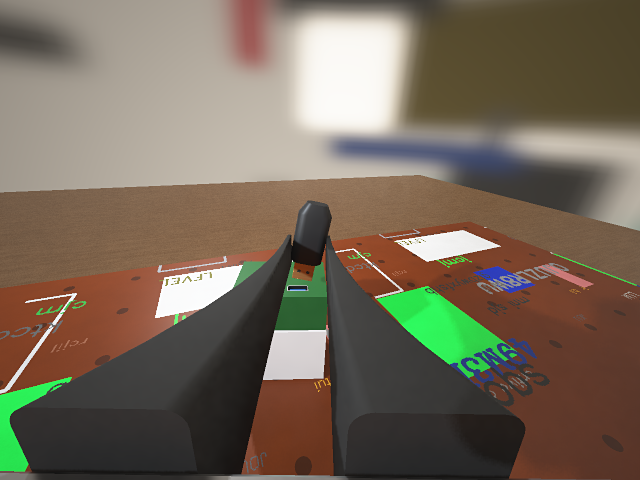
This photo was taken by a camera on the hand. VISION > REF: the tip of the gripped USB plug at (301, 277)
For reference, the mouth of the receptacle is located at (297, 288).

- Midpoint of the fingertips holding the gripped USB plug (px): (308, 248)
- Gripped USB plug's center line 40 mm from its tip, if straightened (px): (302, 214)
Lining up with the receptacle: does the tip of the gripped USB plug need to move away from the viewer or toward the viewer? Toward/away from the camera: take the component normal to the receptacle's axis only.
Away
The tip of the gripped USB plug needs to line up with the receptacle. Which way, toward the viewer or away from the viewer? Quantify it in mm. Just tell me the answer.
Away, 3.5 mm
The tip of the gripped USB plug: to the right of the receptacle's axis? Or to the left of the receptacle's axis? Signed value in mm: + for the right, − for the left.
2.5
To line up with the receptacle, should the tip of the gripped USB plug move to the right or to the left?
Left
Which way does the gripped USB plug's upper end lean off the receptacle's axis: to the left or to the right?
Right
